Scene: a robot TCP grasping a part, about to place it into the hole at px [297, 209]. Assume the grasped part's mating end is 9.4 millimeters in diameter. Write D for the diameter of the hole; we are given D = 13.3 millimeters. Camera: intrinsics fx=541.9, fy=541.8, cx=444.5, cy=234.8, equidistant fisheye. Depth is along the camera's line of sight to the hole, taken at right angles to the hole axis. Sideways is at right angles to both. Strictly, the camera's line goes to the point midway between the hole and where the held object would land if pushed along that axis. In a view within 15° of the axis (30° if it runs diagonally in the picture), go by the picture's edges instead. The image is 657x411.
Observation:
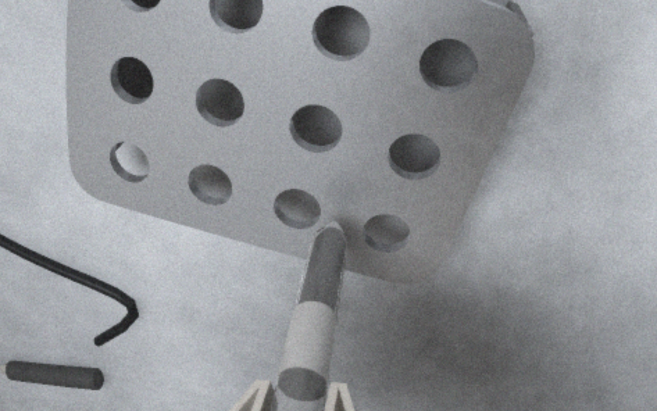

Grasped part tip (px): (334, 225)
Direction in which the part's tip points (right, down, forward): [-0.05, -0.54, 0.84]
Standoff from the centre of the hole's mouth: 4.5 mm
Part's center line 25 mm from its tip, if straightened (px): (317, 290)
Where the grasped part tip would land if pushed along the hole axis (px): (336, 215)
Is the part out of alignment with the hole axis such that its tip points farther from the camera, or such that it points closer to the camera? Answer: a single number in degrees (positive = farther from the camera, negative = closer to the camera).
6
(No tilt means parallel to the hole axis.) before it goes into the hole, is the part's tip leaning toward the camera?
no
